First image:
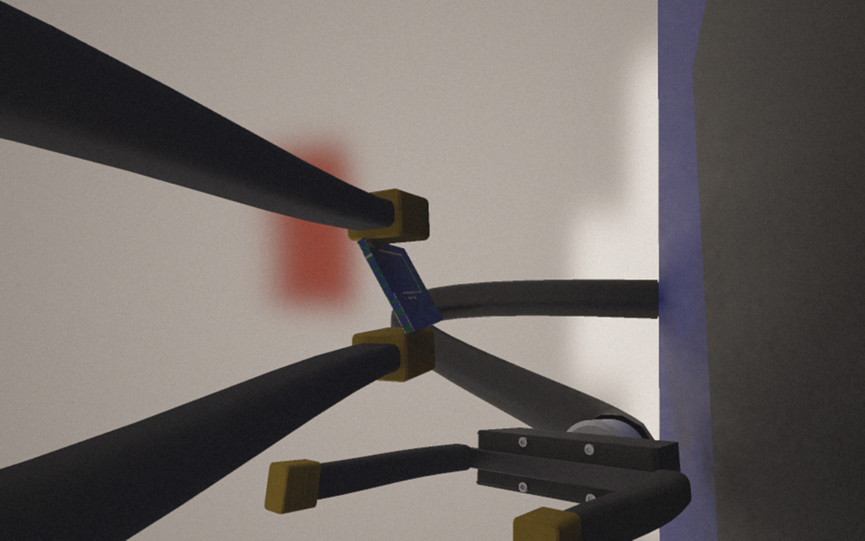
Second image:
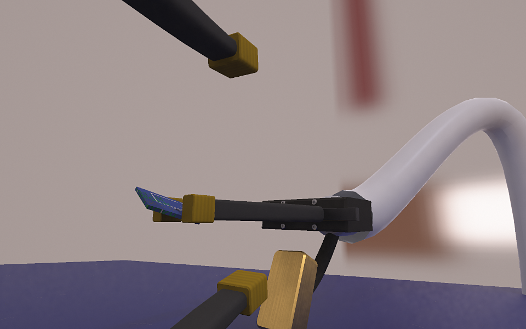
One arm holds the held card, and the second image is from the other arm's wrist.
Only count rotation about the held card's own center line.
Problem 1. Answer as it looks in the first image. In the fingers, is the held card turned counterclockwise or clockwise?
Counterclockwise

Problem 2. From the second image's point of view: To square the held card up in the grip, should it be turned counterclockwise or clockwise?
Counterclockwise

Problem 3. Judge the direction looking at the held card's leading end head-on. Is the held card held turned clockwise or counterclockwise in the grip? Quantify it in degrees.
Clockwise, 27°
